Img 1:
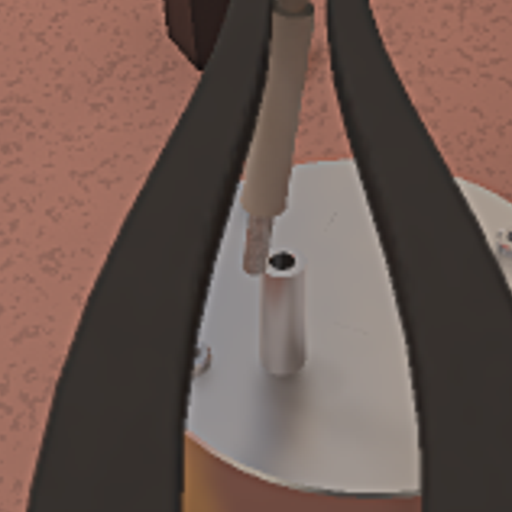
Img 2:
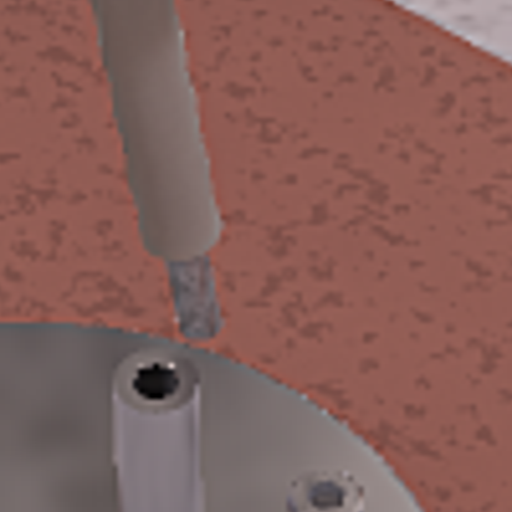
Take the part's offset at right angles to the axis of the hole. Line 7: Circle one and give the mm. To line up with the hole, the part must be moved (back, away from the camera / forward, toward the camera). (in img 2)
Forward, toward the camera, 4.1 mm

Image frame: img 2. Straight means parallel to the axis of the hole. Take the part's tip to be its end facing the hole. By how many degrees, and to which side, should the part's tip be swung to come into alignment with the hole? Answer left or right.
7 degrees, left

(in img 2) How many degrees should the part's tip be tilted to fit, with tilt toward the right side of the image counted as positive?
-7°

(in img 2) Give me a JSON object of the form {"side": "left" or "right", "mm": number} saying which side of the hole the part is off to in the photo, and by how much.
{"side": "right", "mm": 3.9}

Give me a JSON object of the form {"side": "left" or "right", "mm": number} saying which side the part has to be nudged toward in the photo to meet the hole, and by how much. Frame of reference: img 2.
{"side": "left", "mm": 3.9}

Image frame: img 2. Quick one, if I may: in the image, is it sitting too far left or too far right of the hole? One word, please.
right
